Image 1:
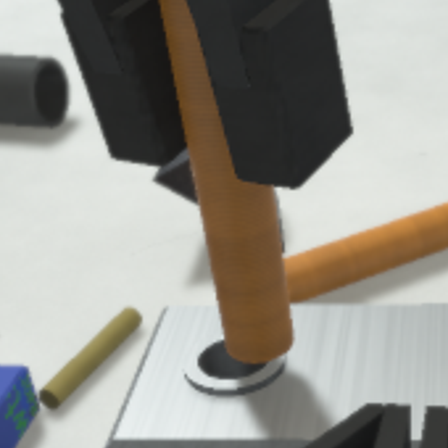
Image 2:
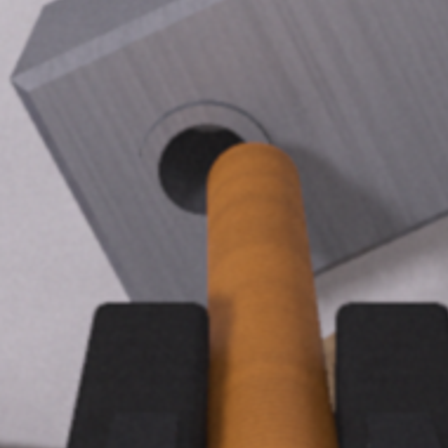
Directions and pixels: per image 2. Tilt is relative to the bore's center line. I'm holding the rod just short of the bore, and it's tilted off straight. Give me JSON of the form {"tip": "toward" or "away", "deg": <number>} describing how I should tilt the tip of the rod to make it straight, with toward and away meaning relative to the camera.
{"tip": "away", "deg": 2}

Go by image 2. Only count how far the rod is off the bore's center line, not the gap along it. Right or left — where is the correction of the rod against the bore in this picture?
Left

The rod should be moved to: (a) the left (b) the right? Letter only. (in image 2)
a
